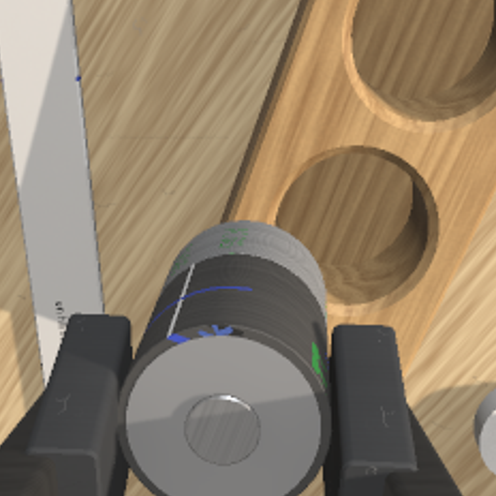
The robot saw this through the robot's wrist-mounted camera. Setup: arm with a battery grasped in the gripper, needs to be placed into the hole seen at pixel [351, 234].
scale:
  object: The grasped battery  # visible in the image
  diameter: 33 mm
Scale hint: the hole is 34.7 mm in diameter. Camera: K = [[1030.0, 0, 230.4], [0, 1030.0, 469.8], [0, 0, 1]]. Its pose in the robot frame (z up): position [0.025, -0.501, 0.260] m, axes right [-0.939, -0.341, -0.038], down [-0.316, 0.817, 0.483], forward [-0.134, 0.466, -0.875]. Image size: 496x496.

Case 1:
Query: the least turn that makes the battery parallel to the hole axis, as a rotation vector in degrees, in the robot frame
[-1, -2, 0]

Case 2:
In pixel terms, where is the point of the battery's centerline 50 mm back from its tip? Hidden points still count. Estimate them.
[228, 399]

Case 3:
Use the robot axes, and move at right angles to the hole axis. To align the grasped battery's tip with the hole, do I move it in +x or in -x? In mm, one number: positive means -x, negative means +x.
20

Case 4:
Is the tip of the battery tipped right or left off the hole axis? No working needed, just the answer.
right

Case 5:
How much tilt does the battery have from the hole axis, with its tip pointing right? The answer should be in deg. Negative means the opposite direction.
2

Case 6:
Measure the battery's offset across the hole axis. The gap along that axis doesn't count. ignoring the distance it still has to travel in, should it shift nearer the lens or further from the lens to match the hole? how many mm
nearer the lens, 4 mm

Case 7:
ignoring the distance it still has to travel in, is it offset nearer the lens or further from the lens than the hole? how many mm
further from the lens, 4 mm

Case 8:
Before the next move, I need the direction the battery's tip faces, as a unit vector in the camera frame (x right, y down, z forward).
[0.07, -0.46, 0.88]

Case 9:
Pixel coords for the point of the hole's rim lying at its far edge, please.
[355, 307]

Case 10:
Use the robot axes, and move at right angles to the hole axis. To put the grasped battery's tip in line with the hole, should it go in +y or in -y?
-y

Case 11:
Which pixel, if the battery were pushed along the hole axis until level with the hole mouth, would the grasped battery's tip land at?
[248, 260]

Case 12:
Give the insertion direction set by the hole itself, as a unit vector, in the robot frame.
[0.00, 0.00, -1.00]

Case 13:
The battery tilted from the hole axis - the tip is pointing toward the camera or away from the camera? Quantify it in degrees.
away, 1°

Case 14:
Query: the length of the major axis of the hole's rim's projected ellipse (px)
158 px

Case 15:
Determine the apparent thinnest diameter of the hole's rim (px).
150 px
